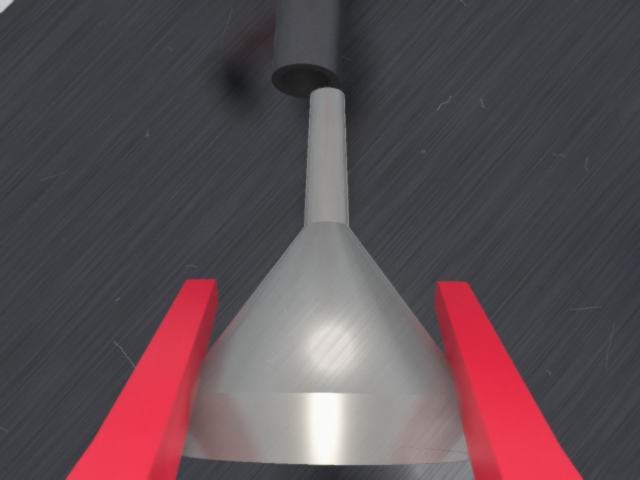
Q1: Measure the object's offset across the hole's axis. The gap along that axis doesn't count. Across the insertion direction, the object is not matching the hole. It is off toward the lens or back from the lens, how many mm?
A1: Toward the lens, 8 mm.

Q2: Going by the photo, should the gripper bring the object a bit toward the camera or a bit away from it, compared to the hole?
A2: A bit away from the camera, 8 mm.

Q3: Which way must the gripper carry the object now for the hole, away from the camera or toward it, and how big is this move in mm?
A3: Away from the camera, 8 mm.

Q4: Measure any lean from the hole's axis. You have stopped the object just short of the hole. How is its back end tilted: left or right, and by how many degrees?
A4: Right, 3°

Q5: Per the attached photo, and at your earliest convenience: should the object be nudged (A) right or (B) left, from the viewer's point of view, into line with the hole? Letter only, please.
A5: B
